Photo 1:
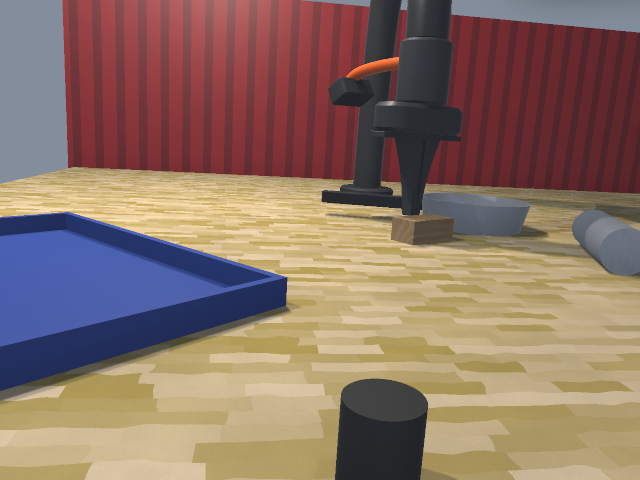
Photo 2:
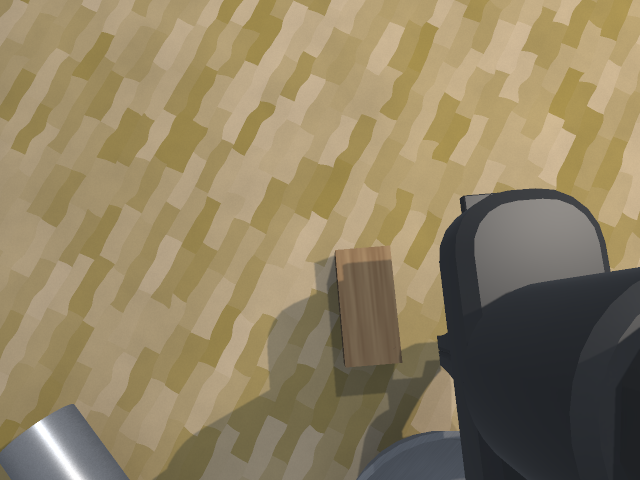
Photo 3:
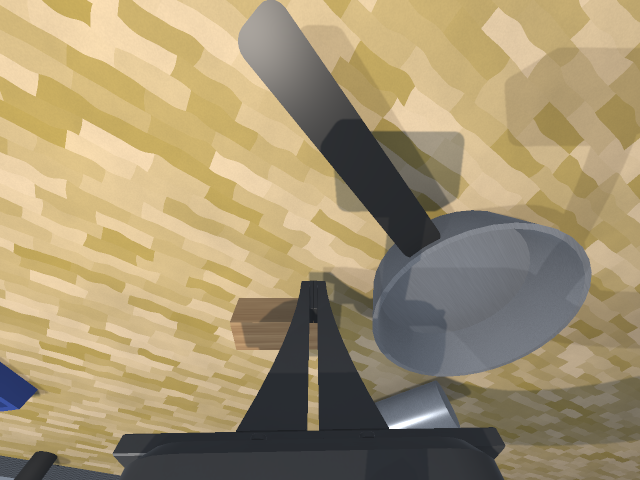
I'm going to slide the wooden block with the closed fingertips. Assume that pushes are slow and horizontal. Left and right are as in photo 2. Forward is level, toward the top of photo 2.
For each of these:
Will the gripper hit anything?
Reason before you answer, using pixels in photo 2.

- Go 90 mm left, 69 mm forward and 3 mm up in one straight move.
Path of the gripper's tip: [449, 349] to [285, 224]
Height above the table: 19 mm to 22 mm
After 28 mm, a finger hits the wooden block at [398, 333].
Answer: Yes.
